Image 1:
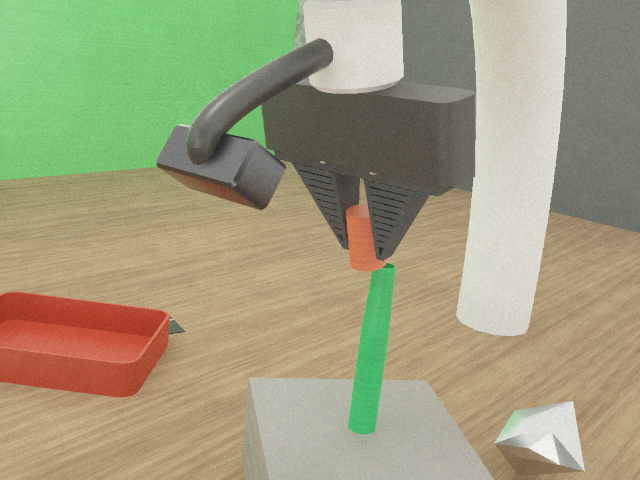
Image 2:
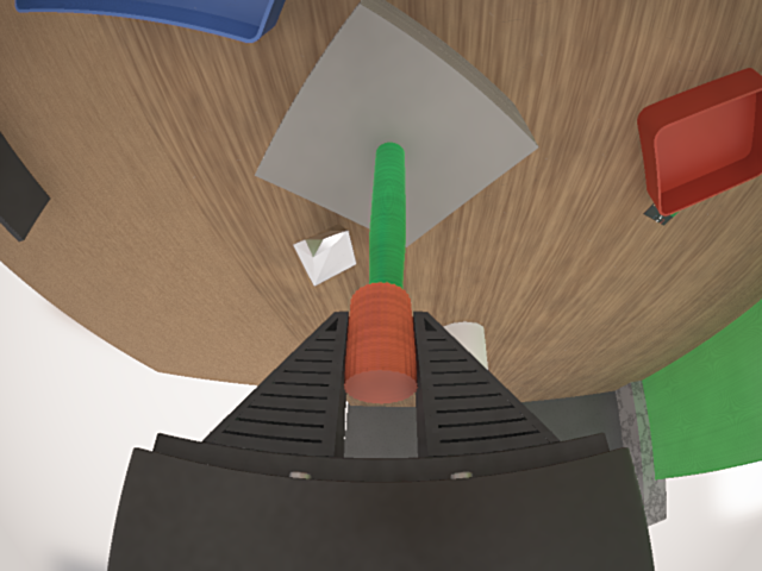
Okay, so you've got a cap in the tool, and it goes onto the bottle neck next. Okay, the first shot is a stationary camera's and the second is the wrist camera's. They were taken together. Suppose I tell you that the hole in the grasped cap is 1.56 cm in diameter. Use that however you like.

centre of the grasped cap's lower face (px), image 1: [368, 263]
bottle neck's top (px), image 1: [384, 265]
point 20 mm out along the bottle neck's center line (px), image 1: [389, 231]
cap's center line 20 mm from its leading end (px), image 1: [366, 230]
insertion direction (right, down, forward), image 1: [-0.11, 0.96, 0.27]
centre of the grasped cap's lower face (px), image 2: [380, 304]
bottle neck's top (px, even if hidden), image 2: [384, 315]
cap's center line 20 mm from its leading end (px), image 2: [380, 353]
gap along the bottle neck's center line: 4.3 mm
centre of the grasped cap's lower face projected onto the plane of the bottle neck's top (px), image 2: [381, 292]
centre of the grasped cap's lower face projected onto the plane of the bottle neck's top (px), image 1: [367, 270]
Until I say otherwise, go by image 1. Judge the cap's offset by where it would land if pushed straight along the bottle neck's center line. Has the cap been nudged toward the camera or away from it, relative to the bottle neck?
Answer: Toward it
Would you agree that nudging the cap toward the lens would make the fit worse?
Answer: Yes
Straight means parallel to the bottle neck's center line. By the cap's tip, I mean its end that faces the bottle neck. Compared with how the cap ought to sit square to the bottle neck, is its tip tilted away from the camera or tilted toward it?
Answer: Away from the camera
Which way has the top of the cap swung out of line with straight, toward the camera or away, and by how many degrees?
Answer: Toward the camera, 9.7°
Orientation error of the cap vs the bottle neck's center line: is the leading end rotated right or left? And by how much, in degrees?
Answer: right, 9.9°
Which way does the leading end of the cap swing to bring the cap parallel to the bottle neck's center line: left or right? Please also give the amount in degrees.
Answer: left, 9.9°
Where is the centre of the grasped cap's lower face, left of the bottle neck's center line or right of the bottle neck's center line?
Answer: left
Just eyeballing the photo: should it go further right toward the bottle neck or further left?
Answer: It should go further right.
